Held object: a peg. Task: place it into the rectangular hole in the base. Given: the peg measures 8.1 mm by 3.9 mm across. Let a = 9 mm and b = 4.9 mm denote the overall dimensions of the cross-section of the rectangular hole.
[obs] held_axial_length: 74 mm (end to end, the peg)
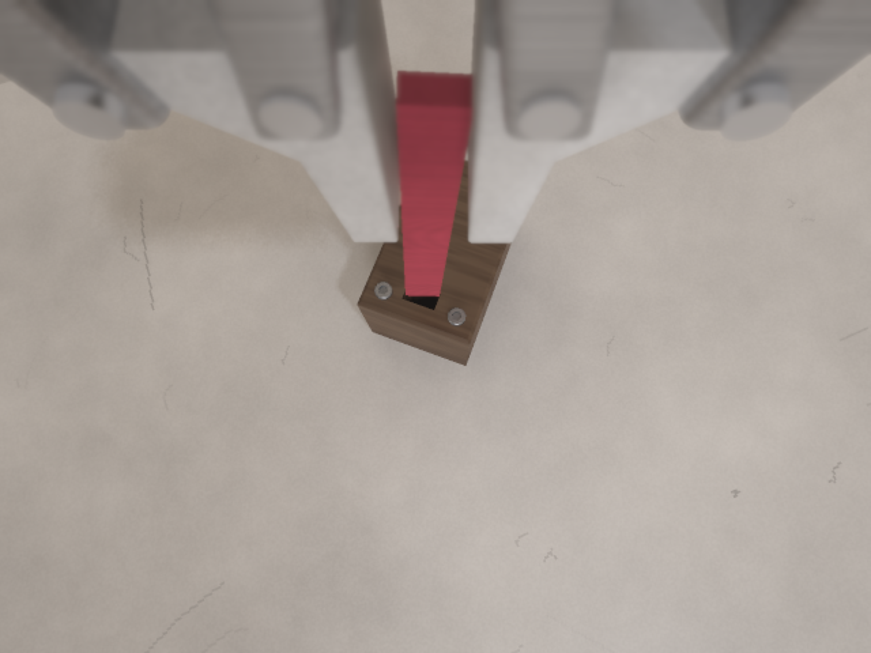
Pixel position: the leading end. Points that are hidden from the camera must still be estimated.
[422, 287]
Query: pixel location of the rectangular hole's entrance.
[421, 296]
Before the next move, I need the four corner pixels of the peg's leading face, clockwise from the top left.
[405, 279], [439, 280], [439, 296], [405, 295]
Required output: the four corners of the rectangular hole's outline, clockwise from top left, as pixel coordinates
[408, 282], [440, 293], [434, 310], [401, 298]
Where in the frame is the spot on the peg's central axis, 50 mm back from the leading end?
[428, 193]
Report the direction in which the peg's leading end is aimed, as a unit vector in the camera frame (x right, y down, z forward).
[-0.06, 0.20, 0.98]
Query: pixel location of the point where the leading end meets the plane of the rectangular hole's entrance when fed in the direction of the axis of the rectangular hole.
[424, 301]
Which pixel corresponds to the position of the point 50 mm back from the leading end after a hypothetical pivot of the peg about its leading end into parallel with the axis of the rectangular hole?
[406, 177]
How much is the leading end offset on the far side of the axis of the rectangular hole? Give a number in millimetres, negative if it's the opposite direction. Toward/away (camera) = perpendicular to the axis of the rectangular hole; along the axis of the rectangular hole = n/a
-1.7
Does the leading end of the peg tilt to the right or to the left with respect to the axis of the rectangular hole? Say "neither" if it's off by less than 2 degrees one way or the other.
left
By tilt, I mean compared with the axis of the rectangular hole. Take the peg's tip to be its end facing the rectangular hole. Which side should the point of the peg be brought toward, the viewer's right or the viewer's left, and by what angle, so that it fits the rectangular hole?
The viewer's right, 3°
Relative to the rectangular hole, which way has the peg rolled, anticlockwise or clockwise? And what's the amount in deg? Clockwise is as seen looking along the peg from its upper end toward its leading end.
anticlockwise, 20 degrees
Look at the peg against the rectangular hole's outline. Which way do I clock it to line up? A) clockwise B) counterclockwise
A
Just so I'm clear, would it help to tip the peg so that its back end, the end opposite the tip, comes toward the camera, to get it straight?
No
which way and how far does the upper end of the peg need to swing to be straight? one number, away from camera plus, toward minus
+3°
